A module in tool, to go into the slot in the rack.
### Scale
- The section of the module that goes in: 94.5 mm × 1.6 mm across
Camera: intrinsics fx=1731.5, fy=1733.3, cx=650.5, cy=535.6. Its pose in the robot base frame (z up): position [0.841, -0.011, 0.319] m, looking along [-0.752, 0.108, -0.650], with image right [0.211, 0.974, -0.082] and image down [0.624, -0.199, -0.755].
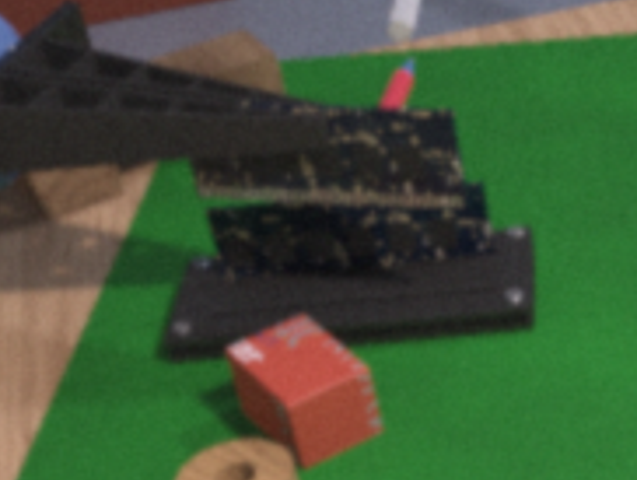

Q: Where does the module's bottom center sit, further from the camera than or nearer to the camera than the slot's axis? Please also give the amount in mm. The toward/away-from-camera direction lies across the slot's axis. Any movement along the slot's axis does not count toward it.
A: 0.5 mm nearer

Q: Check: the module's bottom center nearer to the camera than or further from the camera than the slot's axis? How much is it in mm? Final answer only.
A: 0.5 mm nearer

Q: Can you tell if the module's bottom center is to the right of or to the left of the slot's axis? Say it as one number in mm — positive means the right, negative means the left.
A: 0.0

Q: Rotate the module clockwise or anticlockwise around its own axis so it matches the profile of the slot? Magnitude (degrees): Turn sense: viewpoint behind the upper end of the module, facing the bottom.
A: 17° anticlockwise

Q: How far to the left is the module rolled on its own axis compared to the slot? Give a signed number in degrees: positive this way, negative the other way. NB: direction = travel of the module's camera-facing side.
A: 17

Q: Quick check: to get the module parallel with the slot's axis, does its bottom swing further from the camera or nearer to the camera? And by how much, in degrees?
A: 4° further

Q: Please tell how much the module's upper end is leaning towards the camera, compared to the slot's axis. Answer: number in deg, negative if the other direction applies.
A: -4

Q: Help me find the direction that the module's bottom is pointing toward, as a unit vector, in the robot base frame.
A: [0.07, -0.01, -1.00]

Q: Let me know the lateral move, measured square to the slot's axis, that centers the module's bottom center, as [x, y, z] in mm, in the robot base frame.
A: [-0.5, -0.1, 0.0]

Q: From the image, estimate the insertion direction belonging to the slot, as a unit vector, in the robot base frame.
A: [0.00, 0.00, -1.00]

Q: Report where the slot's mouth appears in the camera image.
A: (353, 300)

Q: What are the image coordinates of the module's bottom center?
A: (331, 202)

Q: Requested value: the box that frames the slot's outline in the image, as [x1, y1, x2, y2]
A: [214, 284, 491, 315]

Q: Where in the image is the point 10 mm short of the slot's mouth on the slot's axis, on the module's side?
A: (347, 274)

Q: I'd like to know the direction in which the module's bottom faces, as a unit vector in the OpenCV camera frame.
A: [0.09, 0.80, 0.59]

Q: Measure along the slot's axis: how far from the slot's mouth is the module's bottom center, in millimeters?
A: 37.6 mm

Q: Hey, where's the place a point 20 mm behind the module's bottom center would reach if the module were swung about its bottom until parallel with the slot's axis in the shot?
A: (318, 145)

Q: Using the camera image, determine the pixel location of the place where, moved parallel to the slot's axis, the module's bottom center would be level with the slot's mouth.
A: (353, 300)
